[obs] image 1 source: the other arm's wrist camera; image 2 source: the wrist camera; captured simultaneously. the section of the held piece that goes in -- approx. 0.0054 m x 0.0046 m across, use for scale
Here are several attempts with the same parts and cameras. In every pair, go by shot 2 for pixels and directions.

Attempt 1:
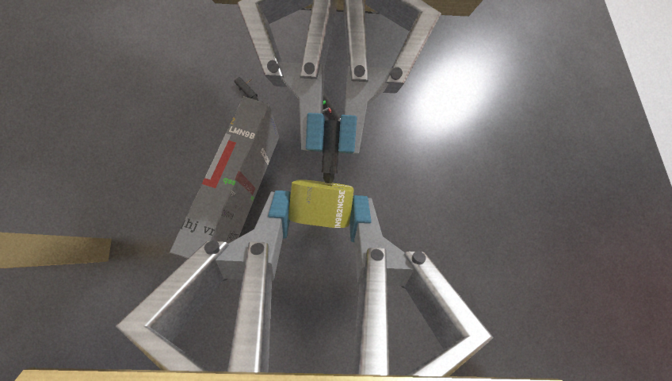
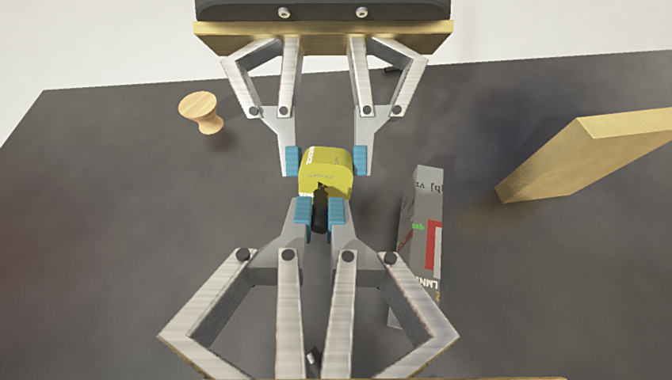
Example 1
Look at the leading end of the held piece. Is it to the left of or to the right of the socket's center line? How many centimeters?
left, 0.02 cm
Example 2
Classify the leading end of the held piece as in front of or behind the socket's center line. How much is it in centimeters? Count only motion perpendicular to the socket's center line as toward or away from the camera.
behind, 0.01 cm
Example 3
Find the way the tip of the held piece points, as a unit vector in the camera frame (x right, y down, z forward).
[-0.02, -0.65, 0.76]

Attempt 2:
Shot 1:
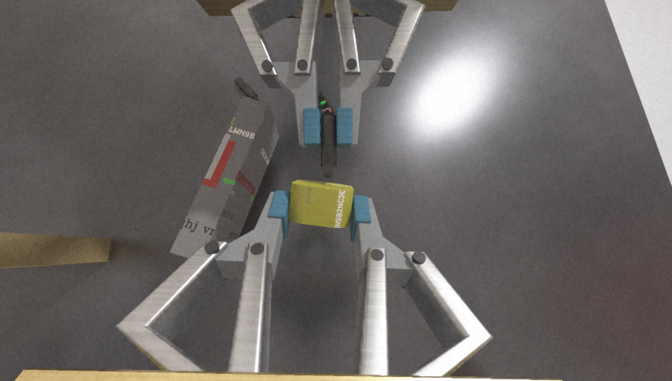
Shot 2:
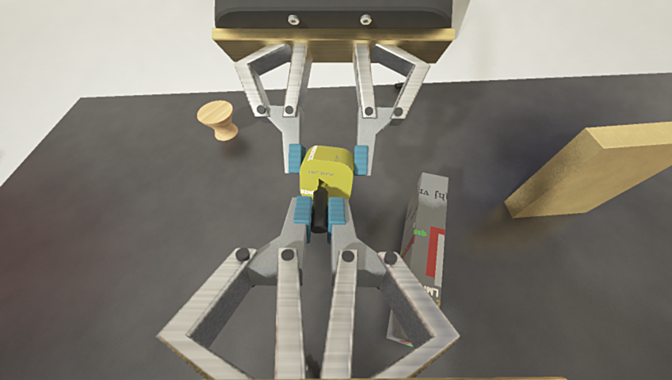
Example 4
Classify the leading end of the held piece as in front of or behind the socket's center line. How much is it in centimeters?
0.00 cm
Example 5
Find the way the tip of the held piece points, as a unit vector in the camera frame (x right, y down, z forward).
[-0.02, -0.65, 0.76]
